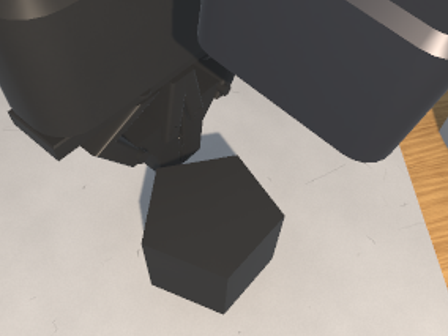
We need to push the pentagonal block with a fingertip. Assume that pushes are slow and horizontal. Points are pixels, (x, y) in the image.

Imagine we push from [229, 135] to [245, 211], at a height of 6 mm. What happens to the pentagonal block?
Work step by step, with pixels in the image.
In the image, it goes mostly down.
The center of mass is at [209, 233]. Projected to the push's height, it's at [209, 247].
The push's line passes right of the center of mass.
Pushing down, right of the center of mass, turns it clockwise.
Answer: It slides, and turns clockwise by about 15° (seen from above).
